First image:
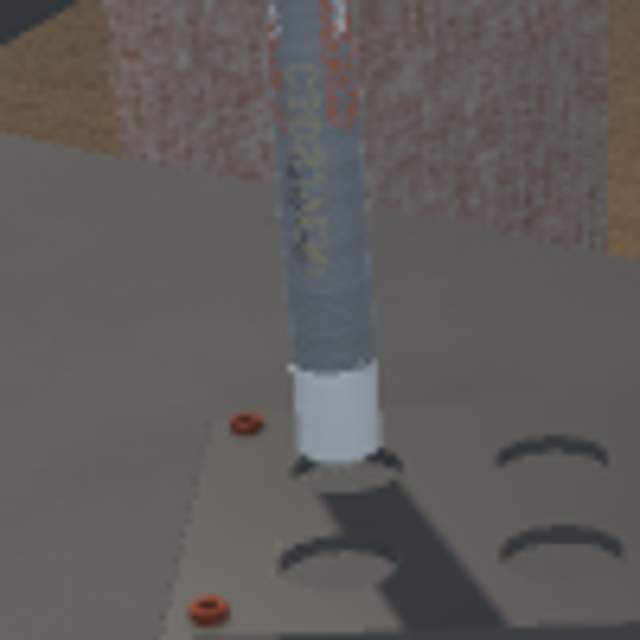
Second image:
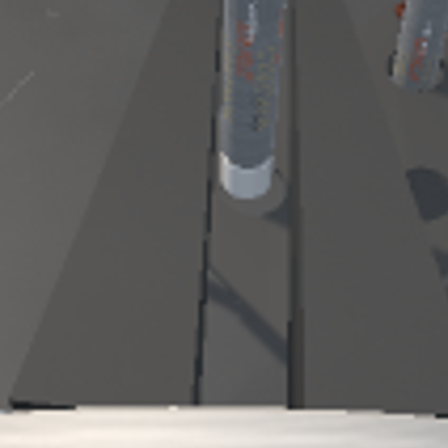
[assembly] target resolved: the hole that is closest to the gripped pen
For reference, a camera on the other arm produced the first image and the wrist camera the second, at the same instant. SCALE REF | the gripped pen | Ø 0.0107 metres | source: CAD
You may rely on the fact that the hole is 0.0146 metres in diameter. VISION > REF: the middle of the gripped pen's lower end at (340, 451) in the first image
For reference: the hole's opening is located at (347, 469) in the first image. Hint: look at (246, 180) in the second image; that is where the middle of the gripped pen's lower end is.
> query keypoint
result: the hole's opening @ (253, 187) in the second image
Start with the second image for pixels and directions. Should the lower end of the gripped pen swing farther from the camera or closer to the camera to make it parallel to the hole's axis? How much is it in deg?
0°
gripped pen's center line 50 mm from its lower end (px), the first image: (312, 62)
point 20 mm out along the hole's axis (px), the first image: (336, 323)
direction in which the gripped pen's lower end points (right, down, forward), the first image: [0.09, 0.86, 0.51]
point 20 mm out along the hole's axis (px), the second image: (256, 136)
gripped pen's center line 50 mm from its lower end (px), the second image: (253, 34)
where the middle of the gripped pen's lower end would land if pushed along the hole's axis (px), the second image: (246, 185)
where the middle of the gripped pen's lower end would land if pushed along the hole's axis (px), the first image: (341, 464)
